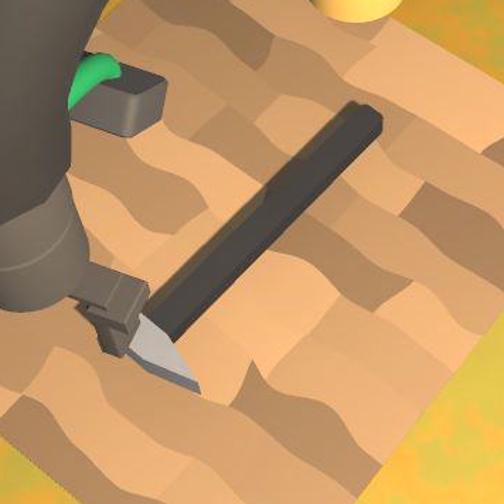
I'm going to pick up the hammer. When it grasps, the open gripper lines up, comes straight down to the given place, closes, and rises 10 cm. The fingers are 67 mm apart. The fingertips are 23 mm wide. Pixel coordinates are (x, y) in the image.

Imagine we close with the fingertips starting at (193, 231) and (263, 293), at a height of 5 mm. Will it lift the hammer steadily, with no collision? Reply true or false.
true
